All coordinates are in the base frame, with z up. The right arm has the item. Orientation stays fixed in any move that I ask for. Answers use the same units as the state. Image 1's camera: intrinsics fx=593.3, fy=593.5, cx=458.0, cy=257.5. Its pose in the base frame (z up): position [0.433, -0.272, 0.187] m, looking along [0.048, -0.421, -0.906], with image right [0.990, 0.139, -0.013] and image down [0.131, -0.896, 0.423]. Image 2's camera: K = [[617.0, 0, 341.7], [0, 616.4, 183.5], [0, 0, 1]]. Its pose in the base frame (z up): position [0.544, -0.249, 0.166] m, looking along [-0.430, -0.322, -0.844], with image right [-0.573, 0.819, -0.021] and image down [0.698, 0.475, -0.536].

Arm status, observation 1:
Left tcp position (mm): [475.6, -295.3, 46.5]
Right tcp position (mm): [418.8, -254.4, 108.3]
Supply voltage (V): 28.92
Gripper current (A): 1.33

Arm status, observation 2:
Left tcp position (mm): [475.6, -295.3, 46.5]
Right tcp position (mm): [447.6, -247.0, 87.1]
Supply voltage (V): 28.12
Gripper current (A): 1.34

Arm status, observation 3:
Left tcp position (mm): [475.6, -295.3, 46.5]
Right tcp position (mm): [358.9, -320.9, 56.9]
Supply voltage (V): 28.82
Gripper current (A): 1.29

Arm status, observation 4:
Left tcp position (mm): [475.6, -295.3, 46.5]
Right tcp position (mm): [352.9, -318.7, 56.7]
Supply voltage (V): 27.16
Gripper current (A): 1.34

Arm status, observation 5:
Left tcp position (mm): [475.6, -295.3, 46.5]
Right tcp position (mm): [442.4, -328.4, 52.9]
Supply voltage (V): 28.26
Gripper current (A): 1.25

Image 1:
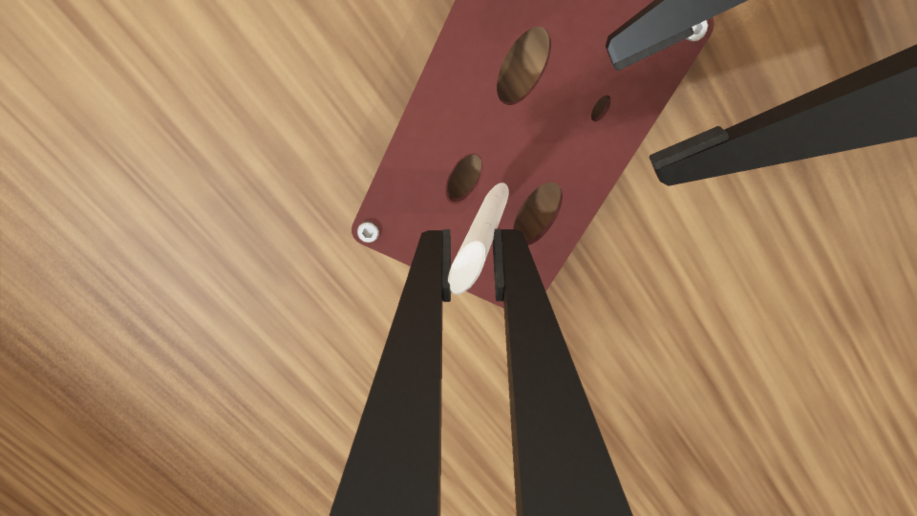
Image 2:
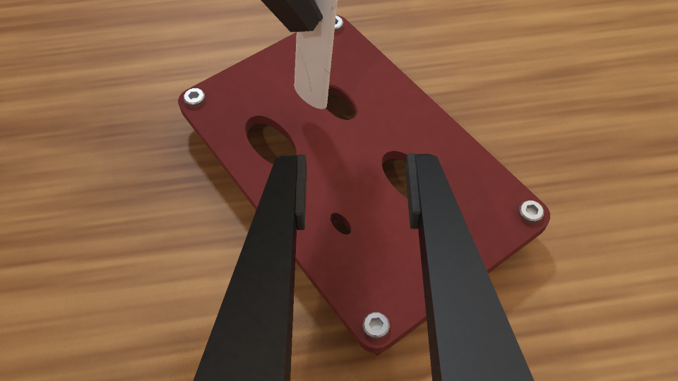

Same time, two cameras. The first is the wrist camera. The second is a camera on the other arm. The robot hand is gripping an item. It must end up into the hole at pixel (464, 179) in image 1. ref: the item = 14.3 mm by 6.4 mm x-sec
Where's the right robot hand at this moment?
[442.4, -328.4, 52.9]

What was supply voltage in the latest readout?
28.26 V

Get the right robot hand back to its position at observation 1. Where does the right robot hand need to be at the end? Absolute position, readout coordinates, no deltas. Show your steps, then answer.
Now at [442.4, -328.4, 52.9]
Move by [-23.6, 74.0, 55.4]
x: 442.4 - 23.6 = 418.8
y: -328.4 + 74.0 = -254.4
z: 52.9 + 55.4 = 108.3
So: [418.8, -254.4, 108.3]

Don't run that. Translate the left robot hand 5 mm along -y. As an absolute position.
[475.6, -300.3, 46.5]

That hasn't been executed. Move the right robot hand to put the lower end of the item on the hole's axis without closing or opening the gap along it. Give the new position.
[433.1, -325.3, 52.9]
